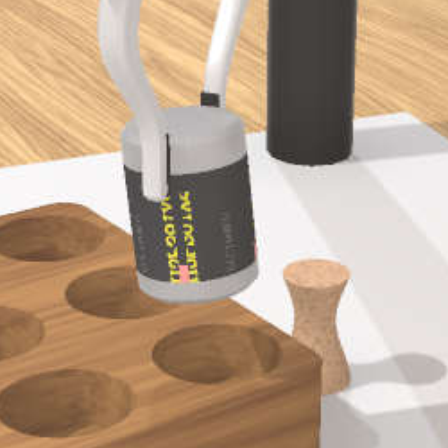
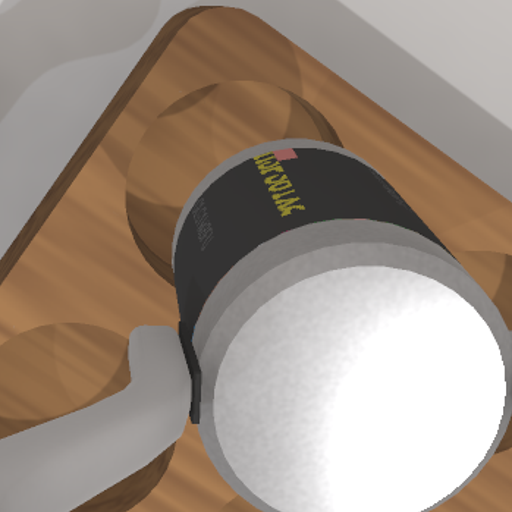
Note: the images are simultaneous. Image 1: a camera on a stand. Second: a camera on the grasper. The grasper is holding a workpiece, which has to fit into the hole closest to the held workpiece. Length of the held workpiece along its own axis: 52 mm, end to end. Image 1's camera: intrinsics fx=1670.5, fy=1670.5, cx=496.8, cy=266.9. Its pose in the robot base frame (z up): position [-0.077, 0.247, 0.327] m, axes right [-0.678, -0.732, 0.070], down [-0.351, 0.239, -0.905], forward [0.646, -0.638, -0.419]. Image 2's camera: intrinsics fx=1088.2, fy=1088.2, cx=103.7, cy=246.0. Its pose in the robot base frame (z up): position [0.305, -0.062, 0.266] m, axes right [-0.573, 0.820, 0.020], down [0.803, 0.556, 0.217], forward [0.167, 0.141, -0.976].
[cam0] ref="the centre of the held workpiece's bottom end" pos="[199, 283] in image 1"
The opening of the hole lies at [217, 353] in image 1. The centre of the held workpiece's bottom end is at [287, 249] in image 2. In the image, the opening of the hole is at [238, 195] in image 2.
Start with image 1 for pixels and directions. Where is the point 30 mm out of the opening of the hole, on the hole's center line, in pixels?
[217, 267]
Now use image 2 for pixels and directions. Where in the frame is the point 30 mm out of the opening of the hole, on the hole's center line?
[266, 228]
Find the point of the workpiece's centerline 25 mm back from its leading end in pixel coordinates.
[315, 310]
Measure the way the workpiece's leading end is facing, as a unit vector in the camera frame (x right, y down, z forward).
[0.01, -0.33, 0.94]
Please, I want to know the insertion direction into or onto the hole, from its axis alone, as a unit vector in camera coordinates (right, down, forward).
[-0.02, -0.22, 0.98]
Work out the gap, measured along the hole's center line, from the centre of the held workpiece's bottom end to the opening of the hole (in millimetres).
25.8
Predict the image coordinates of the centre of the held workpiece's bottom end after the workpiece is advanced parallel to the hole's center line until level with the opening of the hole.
[261, 218]
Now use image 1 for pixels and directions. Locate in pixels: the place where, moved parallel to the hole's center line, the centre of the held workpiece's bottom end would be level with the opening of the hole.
[200, 356]
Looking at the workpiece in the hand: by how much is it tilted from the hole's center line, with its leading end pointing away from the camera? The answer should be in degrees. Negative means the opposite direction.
-4
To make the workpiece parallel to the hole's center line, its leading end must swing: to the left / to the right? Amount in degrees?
6° left
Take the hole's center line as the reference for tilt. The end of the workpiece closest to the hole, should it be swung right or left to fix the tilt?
It should be swung left.
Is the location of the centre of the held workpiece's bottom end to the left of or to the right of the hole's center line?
Left
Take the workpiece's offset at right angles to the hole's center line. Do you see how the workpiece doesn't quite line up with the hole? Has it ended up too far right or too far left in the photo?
It's ended up too far left.
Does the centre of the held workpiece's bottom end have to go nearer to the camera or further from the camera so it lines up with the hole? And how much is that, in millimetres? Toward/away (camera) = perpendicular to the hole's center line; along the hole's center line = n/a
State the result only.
2.4 mm further
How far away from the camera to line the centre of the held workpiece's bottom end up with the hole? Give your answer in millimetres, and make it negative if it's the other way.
2.4
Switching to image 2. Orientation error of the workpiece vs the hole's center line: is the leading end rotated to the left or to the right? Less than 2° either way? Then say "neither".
neither
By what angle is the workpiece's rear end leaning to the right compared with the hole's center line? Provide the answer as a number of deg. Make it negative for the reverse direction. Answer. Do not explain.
-1
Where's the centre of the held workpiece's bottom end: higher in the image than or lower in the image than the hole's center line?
Lower
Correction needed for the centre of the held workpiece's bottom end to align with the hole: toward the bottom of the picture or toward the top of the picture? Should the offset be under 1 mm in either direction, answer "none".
Up
